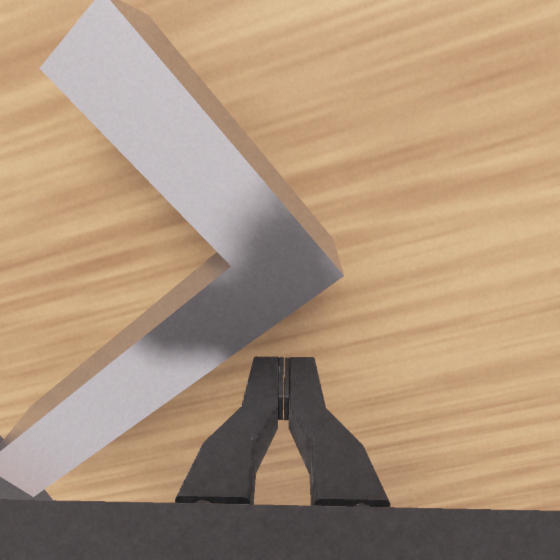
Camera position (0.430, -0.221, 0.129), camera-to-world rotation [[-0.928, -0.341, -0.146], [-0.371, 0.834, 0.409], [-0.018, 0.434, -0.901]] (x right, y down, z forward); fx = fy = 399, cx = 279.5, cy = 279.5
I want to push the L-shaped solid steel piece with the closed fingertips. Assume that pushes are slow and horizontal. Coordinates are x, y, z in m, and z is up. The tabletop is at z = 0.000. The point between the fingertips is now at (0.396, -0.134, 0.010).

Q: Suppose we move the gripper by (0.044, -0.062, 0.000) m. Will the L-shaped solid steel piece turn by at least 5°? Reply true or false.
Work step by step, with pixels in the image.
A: The push goes from (284, 368) to (223, 163).
In the image, it goes mostly up.
The center of mass is at (161, 301). Projected to the push's height, it's at (165, 295).
The push's line passes right of the center of mass.
Pushing up, right of the center of mass, turns it counterclockwise.
Answer: true

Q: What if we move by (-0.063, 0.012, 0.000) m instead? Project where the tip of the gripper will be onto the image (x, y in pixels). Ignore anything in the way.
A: (417, 439)
